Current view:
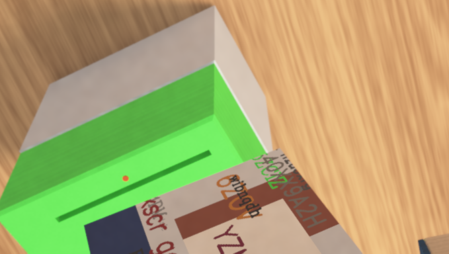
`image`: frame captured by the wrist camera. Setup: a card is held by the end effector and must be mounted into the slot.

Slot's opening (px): (132,186)
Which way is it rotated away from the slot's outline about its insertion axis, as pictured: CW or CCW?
CW
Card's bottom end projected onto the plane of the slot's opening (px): (189,124)
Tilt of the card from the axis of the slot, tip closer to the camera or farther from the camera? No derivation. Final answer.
Farther
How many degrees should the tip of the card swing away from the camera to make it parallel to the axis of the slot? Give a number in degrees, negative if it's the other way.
-6
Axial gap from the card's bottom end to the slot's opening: 30.8 mm
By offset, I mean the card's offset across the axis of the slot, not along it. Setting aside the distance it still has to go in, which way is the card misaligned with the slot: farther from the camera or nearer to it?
Nearer
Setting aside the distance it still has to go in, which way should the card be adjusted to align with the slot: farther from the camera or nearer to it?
Farther
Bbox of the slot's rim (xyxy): [55, 149, 211, 222]
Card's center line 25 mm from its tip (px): (213,242)
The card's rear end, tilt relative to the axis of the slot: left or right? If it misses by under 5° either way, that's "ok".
Right
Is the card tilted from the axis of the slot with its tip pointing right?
No
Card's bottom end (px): (185,186)
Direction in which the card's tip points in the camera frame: [-0.36, -0.41, 0.84]
